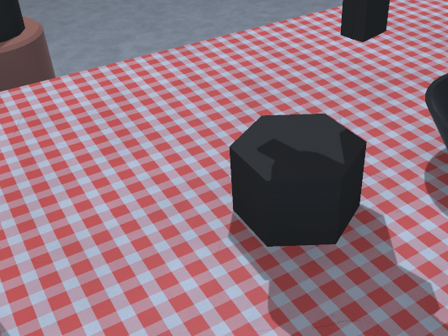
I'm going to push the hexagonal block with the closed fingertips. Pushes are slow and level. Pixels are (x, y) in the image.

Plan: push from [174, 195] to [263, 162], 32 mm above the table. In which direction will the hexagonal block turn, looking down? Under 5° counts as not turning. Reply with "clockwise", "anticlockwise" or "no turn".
clockwise
